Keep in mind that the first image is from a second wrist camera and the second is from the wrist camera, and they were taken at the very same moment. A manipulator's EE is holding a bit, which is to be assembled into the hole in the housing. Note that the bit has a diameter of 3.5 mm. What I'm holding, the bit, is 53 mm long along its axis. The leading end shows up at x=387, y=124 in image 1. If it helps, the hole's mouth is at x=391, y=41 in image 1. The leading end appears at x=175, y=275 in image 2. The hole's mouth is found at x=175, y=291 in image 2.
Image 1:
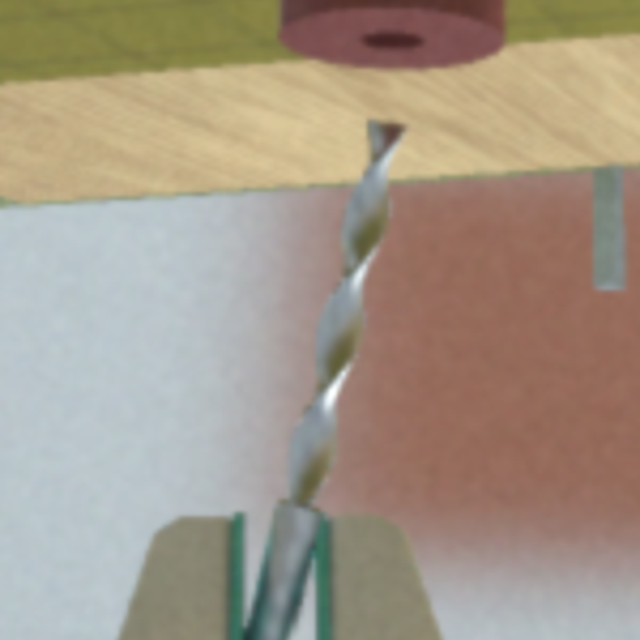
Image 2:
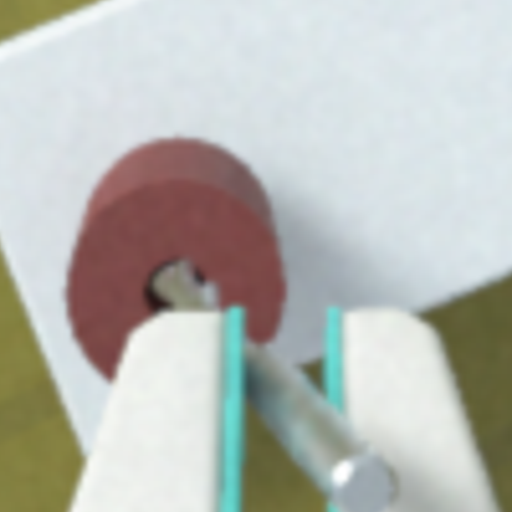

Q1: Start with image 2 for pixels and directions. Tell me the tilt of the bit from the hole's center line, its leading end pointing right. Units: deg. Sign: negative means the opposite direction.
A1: -11

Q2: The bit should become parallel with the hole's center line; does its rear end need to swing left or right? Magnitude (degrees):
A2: Left, 11 degrees

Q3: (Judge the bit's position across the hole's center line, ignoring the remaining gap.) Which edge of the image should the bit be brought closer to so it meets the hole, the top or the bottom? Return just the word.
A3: bottom

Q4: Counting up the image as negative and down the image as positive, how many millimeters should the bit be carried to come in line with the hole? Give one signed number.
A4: +2.6 mm

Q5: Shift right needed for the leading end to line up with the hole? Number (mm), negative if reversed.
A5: 0.0
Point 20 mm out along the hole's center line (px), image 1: x=385, y=301
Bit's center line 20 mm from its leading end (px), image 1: x=328, y=379
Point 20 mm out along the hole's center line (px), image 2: x=172, y=357
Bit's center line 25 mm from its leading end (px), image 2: x=246, y=356
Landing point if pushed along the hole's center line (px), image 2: x=175, y=258
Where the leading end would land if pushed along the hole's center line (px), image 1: x=389, y=49
